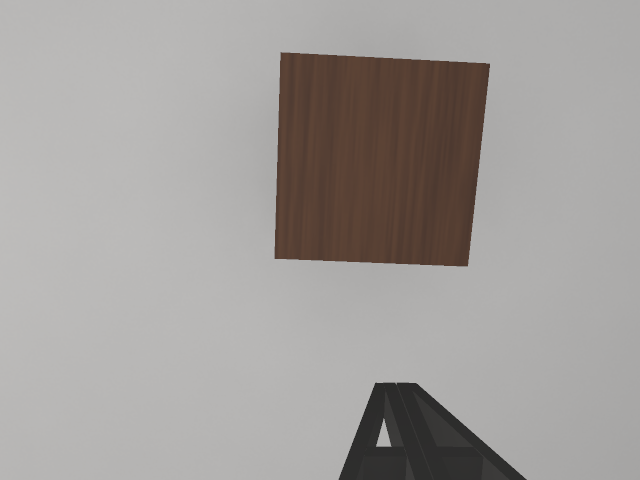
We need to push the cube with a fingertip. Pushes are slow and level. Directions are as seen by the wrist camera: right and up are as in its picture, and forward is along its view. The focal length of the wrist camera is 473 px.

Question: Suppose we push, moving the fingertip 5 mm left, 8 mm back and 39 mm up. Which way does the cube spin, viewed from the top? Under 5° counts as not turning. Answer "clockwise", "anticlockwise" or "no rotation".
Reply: no rotation

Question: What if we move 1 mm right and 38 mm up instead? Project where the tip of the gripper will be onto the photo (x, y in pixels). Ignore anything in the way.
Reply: (399, 212)
